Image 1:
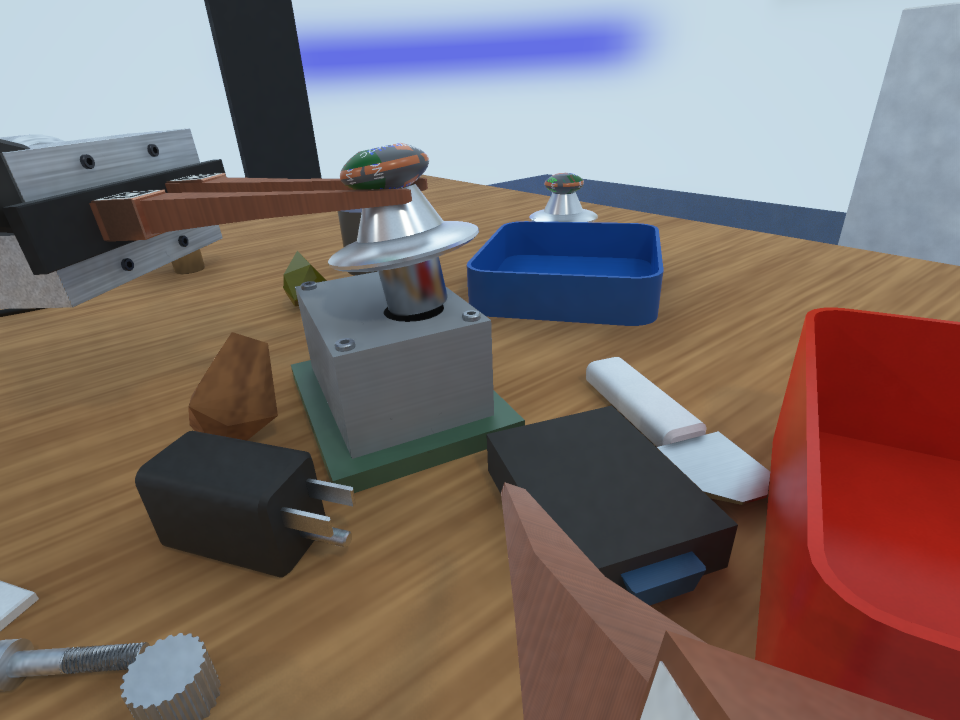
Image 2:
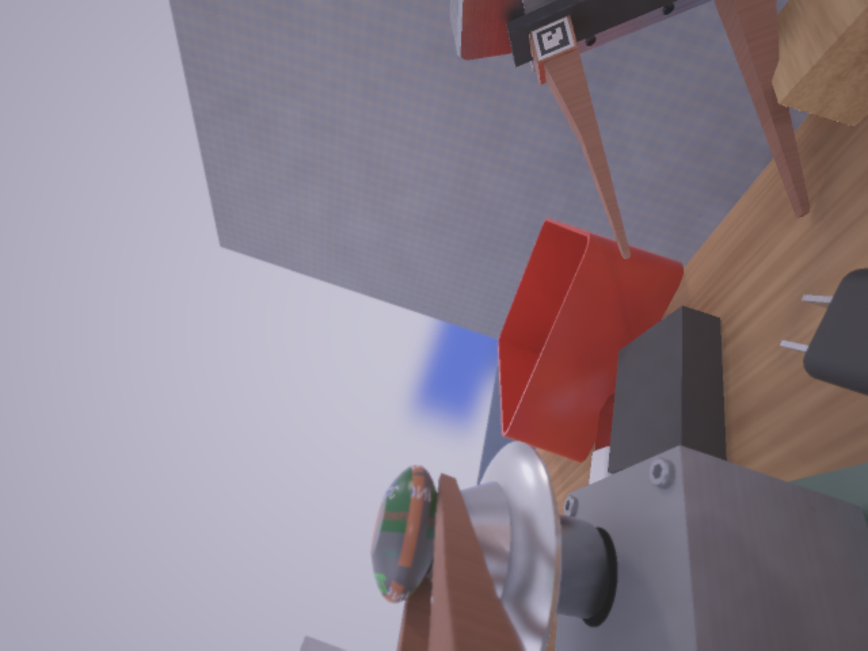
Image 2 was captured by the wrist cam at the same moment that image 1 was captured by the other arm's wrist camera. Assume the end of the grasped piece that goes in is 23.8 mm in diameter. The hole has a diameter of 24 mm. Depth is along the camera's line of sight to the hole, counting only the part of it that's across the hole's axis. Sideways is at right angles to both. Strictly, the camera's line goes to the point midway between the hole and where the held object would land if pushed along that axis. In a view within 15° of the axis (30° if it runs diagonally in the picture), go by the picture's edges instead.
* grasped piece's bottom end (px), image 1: x=418, y=304
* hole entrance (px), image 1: x=413, y=309
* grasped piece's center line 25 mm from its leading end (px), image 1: x=403, y=242
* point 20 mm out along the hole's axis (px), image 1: x=408, y=260
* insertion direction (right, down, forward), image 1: [0.05, 0.89, 0.46]
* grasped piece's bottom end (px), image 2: x=584, y=566
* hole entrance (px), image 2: x=594, y=574
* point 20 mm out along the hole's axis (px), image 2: x=524, y=549
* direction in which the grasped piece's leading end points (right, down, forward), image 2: [0.95, 0.27, 0.12]
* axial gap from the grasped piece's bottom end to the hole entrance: 2.0 mm
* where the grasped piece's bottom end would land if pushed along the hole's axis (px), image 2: x=591, y=569
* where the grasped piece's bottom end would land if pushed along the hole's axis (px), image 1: x=419, y=309
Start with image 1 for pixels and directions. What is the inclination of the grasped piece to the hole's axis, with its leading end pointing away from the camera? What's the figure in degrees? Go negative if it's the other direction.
-5.3
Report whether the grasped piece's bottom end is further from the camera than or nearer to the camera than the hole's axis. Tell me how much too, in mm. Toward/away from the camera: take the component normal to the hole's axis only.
0.6 mm nearer
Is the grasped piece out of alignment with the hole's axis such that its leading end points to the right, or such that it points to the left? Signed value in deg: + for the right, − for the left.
8.0
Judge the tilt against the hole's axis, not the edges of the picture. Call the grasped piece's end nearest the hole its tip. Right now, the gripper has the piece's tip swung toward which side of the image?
Right
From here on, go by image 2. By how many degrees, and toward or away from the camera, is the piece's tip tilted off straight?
7.2 degrees, away from the camera.
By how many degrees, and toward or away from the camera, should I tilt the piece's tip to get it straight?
7.2 degrees, toward the camera.
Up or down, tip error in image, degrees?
Up 6.3°
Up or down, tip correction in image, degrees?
Down 6.3°
